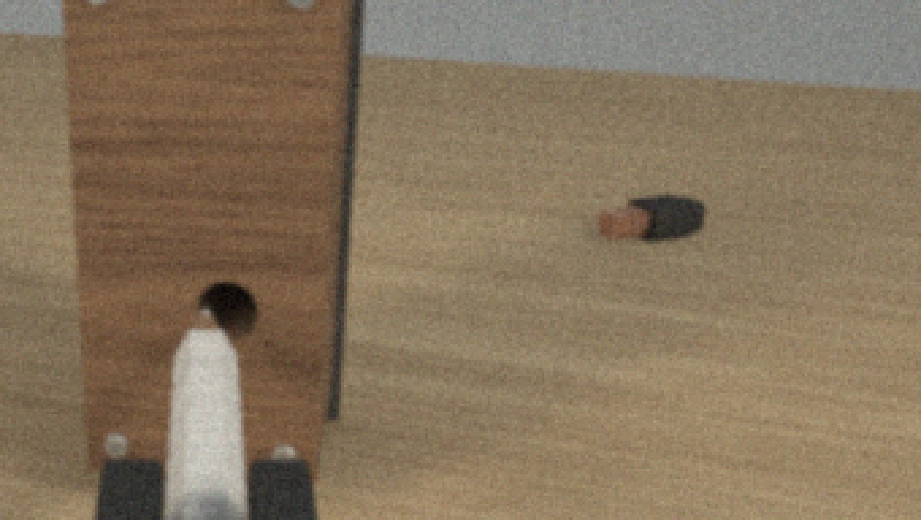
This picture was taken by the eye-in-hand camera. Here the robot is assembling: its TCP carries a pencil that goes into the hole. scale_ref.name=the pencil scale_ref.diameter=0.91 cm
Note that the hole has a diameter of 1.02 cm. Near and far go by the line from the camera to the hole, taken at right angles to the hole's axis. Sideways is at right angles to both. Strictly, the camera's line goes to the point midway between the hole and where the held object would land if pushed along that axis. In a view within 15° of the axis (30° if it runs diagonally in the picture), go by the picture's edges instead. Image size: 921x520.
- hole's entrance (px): [227, 311]
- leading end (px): [205, 312]
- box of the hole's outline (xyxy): [196, 281, 258, 340]
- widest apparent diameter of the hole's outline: 63 px
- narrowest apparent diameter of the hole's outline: 59 px
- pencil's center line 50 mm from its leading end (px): [205, 455]
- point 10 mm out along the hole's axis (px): [218, 334]
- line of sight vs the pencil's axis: 20°
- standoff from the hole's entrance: 3.8 mm
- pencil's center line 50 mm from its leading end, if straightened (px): [145, 456]
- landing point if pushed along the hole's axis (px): [209, 303]
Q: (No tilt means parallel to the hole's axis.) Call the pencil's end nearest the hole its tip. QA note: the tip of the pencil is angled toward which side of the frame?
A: Left
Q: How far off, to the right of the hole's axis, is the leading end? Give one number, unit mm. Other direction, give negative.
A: -3.1
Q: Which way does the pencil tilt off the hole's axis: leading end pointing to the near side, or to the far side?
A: far side
